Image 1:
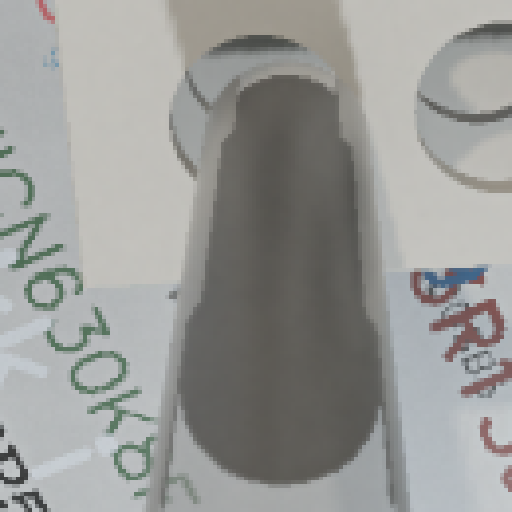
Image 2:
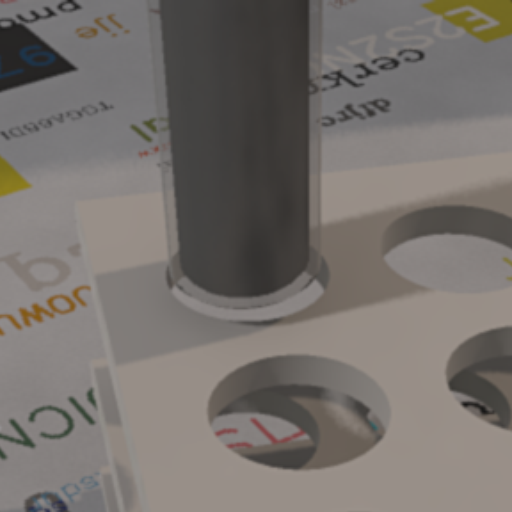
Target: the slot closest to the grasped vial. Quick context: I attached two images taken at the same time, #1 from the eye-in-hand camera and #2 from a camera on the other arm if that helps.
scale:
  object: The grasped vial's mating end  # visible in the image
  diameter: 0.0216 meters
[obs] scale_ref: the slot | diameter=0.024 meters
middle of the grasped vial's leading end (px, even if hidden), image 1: x=286, y=136
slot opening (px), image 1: x=260, y=122
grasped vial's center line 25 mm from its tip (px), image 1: x=285, y=212
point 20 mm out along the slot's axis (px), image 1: x=257, y=173
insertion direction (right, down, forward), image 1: [0.00, -0.27, 0.96]
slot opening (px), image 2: x=247, y=273
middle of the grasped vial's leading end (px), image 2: x=244, y=269
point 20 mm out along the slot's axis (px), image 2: x=248, y=144
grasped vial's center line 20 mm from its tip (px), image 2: x=239, y=137
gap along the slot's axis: 3.0 mm
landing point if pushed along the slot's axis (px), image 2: x=244, y=287
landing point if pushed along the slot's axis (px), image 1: x=286, y=129
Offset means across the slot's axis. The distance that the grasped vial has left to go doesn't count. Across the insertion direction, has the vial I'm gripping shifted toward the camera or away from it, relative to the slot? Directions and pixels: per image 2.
It has shifted toward the camera.
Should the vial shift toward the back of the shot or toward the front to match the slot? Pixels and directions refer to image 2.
Toward the back
